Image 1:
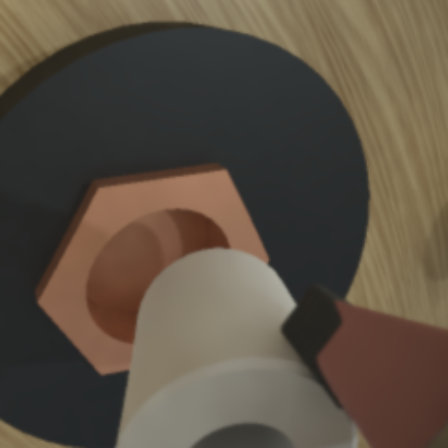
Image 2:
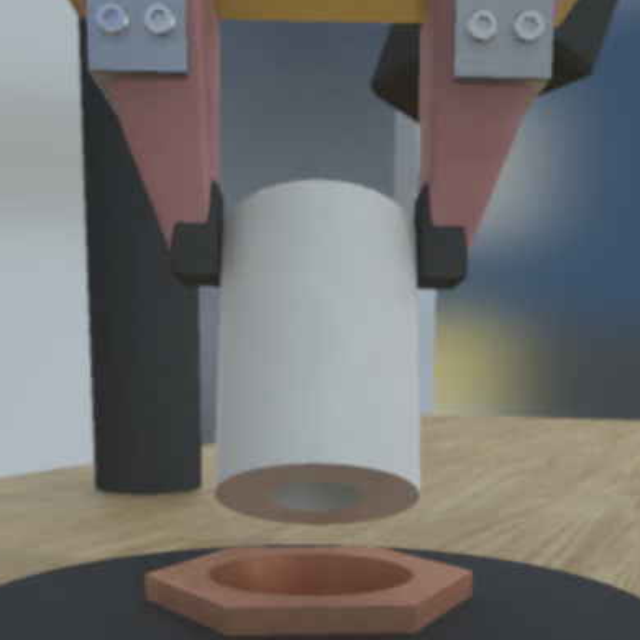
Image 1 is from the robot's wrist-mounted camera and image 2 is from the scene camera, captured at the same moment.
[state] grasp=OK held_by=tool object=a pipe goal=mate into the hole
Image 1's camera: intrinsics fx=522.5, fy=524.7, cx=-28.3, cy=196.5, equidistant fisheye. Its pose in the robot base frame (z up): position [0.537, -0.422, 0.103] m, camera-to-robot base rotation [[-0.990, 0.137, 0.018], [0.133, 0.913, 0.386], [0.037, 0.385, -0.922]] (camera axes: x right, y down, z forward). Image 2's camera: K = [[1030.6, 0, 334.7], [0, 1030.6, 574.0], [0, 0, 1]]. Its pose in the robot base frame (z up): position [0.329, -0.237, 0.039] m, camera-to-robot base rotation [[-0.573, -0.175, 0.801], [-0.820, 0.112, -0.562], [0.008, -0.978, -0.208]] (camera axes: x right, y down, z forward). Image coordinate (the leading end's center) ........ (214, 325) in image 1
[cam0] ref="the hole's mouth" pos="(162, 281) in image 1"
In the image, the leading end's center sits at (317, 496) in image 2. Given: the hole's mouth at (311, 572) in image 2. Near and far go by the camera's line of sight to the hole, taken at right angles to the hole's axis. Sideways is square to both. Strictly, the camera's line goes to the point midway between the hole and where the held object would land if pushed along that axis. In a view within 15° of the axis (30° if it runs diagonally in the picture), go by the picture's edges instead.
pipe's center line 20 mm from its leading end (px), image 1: (222, 365)
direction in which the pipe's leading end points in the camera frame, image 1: [0.34, -0.18, 0.92]
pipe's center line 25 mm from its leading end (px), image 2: (318, 371)
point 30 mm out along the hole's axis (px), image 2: (311, 419)
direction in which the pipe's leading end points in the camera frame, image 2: [0.00, 0.97, -0.23]
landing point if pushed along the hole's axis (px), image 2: (316, 582)
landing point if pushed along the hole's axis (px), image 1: (189, 289)
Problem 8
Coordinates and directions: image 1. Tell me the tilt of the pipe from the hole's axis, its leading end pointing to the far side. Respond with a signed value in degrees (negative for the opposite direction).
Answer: 23.1
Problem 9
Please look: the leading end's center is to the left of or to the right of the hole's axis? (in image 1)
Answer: right
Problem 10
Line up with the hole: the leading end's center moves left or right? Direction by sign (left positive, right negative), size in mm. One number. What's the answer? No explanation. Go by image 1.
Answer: 4.8
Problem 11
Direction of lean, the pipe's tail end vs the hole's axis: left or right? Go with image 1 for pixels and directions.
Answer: left
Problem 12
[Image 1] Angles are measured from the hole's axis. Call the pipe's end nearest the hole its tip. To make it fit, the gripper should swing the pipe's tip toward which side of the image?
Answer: Left
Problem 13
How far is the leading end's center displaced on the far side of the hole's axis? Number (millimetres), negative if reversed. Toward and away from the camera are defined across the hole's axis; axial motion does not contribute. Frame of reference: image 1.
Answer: 7.7
